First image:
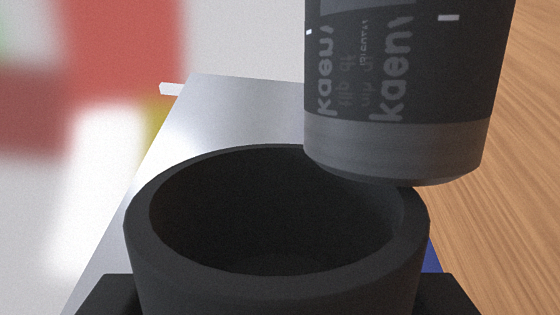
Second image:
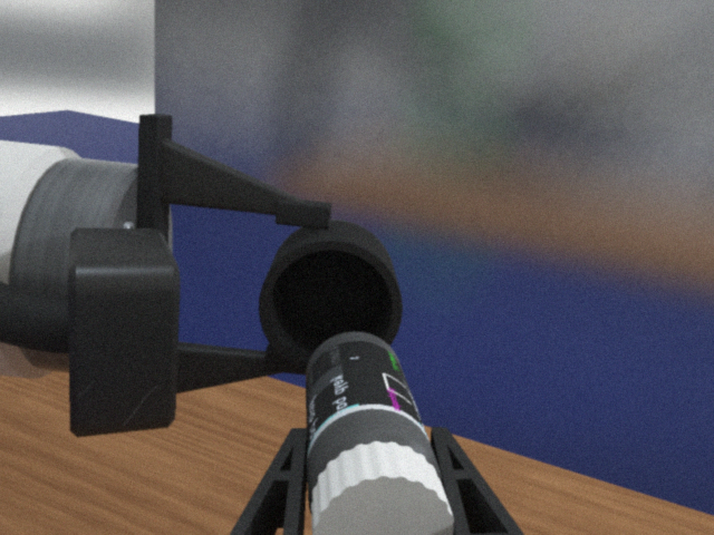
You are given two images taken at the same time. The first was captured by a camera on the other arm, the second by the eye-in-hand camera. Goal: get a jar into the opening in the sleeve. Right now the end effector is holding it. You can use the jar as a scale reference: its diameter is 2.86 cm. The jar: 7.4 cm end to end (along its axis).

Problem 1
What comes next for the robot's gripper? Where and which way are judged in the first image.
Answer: Tilt the jar's back end 3° closer to the camera, pivoting on its leading end. Move the jar 17 mm left and 13 mm closer to the camera. Then push it straight in.
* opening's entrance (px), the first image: x=276, y=187
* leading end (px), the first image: x=382, y=159
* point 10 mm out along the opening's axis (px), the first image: x=275, y=123
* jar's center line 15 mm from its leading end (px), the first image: x=391, y=72
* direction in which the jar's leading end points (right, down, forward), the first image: [0.02, 0.95, 0.31]
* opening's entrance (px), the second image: x=330, y=309
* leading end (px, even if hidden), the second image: x=353, y=373
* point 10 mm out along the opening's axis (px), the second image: x=330, y=321
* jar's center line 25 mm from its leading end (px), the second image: x=360, y=413
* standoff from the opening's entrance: 1 mm
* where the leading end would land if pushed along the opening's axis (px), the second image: x=353, y=372
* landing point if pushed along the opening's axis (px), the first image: x=382, y=164
